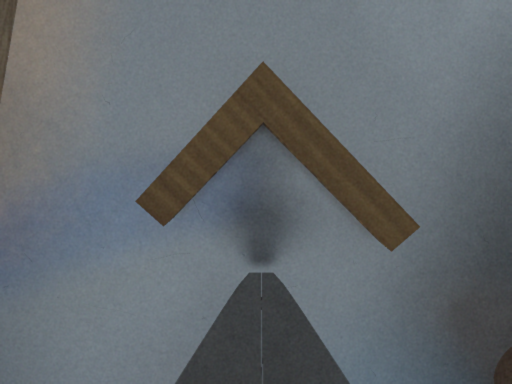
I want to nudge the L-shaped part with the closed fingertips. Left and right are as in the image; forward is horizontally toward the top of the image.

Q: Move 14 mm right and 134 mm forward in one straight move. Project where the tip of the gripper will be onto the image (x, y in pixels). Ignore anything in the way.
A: (291, 23)

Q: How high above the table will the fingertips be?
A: 9 mm

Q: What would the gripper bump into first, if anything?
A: The L-shaped part
